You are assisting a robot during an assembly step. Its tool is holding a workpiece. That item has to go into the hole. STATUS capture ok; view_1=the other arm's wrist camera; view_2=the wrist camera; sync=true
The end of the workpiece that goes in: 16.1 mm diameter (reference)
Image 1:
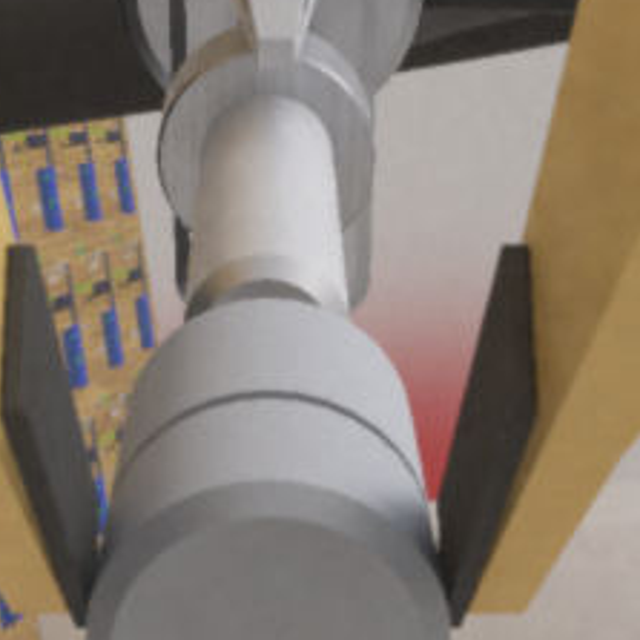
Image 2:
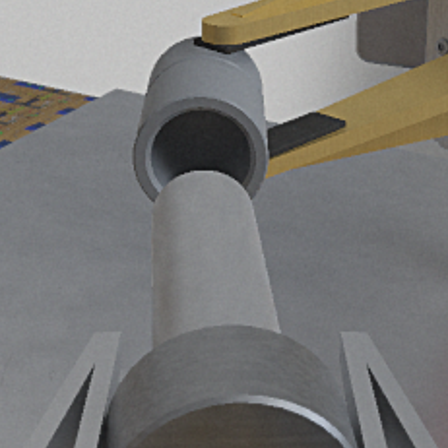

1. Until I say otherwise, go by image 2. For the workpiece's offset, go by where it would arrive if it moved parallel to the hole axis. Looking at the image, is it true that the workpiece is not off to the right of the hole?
No
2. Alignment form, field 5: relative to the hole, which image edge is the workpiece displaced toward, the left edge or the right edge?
Right edge
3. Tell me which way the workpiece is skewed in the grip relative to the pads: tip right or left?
left
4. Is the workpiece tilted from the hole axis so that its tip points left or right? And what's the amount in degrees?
left, 4°
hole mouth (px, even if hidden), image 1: (268, 434)
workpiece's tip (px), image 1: (266, 340)
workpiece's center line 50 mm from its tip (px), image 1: (266, 173)
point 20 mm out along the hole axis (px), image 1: (268, 355)
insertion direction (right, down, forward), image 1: [0.00, 0.43, -0.90]
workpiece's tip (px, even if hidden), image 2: (202, 213)
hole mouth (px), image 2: (200, 159)
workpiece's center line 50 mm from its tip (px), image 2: (223, 402)
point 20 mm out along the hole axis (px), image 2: (197, 207)
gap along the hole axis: 22 mm
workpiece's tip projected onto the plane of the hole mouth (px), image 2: (205, 160)
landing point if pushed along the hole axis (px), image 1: (266, 425)
